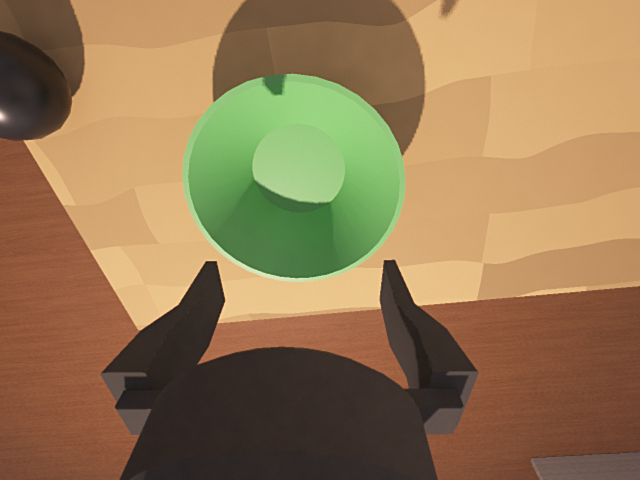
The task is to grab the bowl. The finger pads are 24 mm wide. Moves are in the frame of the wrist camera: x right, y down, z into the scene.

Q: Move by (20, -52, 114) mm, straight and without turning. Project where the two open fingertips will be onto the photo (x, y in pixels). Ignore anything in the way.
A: (289, 199) and (379, 198)

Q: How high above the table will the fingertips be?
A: -6 mm

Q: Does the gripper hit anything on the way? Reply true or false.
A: true
